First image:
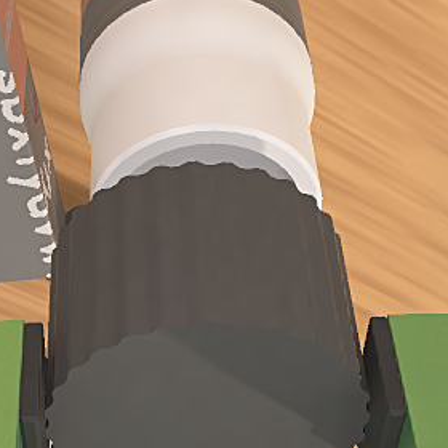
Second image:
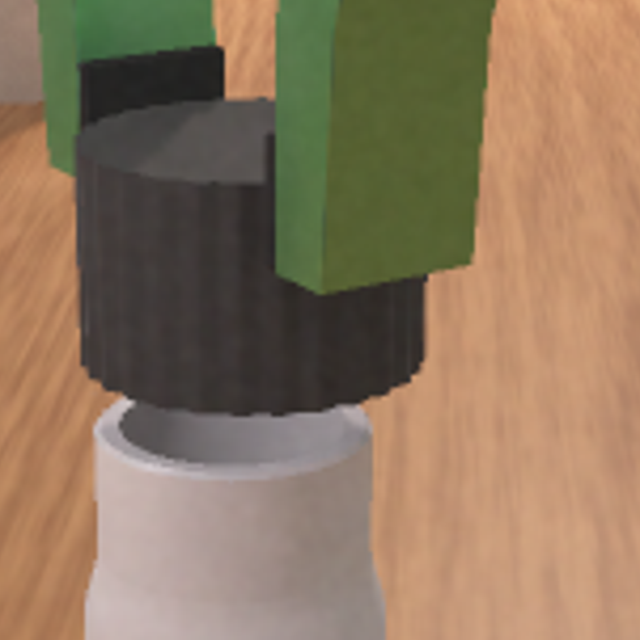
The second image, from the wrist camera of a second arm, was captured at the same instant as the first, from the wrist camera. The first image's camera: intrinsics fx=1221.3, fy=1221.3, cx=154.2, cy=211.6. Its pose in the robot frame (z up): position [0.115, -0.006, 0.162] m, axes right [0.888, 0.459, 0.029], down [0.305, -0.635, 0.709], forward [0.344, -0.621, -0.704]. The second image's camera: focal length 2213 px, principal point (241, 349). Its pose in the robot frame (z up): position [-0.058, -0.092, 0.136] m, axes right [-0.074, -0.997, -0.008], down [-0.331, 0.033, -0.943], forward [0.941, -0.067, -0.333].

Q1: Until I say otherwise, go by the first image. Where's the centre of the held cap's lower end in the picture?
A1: (196, 267)
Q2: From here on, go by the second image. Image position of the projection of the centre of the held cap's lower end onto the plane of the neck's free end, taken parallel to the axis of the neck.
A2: (253, 424)
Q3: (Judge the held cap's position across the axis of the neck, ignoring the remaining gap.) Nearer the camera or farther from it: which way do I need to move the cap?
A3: Farther from it.
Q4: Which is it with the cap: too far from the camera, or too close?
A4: Too close to the camera, 0.7 mm.
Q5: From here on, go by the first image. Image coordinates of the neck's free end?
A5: (206, 214)
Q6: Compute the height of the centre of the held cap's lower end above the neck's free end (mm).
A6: 8.5 mm
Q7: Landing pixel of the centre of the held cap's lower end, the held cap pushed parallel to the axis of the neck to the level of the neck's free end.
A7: (193, 222)
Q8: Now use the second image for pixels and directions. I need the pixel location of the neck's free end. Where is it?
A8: (233, 422)
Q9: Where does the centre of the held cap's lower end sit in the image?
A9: (252, 355)
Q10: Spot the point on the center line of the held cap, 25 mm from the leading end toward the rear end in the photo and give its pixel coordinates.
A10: (251, 142)
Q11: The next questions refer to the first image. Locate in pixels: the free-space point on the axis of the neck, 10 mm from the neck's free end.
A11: (210, 267)
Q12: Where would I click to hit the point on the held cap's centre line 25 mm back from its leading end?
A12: (207, 422)
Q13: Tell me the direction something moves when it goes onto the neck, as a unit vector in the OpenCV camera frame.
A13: [-0.03, -0.71, 0.70]
